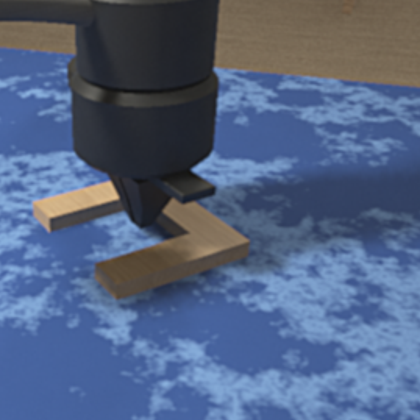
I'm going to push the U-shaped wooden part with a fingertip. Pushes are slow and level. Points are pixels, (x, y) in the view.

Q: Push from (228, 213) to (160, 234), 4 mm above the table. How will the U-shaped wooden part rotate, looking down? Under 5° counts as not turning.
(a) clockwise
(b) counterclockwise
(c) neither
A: a
